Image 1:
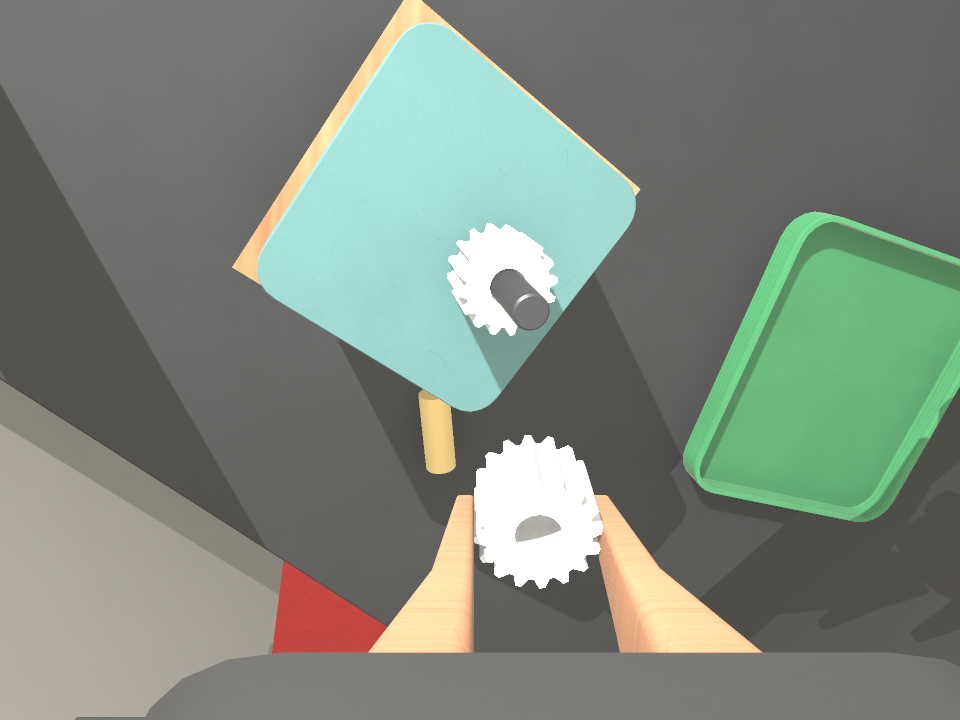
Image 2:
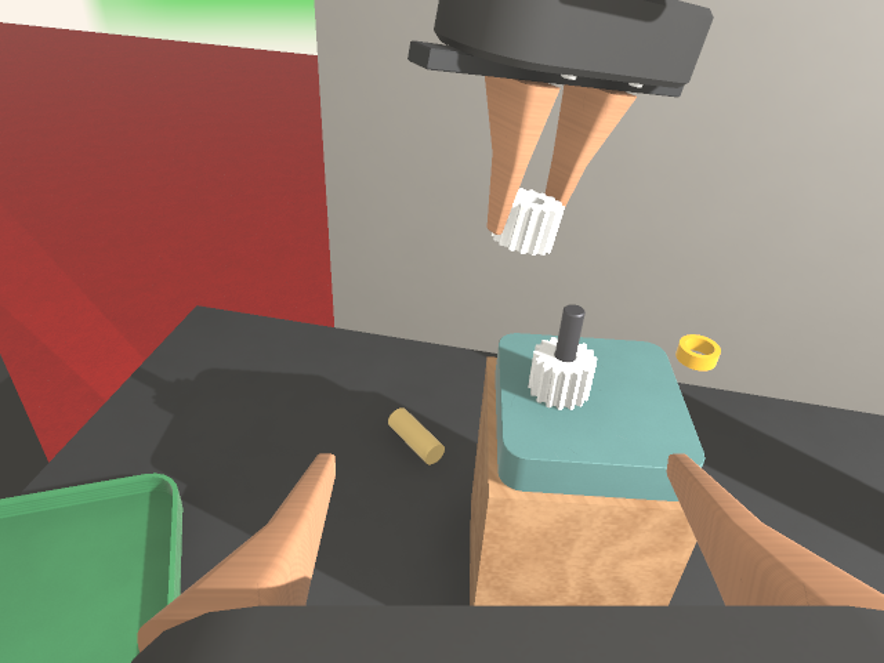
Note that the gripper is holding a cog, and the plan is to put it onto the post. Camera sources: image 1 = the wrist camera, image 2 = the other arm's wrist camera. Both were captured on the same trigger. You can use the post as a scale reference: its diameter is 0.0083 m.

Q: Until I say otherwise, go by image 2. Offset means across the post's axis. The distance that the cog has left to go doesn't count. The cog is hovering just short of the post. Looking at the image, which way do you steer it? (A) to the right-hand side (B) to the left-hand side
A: A
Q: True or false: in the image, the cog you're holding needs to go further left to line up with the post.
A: False
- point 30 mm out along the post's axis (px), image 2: [588, 238]
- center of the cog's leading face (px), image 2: [521, 241]
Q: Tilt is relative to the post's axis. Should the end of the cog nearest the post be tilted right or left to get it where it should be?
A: right
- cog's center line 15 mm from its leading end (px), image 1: [537, 526]
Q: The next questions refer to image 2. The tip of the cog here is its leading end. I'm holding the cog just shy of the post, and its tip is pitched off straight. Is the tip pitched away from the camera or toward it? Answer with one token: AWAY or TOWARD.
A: TOWARD
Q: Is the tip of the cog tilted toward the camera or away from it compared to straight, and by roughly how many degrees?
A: Toward the camera, 7.3°
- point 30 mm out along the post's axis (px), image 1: [577, 363]
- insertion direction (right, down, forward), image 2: [-0.05, 0.81, 0.59]
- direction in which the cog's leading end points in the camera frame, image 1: [0.00, -0.36, 0.93]
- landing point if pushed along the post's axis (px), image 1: [518, 460]
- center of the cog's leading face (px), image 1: [531, 486]
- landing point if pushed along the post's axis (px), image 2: [518, 266]
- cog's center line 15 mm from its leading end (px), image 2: [531, 206]
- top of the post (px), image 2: [574, 309]
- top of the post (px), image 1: [531, 312]
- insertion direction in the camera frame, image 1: [-0.18, -0.36, 0.91]
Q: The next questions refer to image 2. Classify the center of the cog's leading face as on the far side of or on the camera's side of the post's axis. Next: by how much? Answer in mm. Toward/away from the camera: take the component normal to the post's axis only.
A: far side, 26 mm
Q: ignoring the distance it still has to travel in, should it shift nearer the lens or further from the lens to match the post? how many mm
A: nearer the lens, 26 mm
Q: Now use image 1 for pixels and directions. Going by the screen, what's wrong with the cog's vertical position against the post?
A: It's low
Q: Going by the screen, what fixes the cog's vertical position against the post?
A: Bring it higher
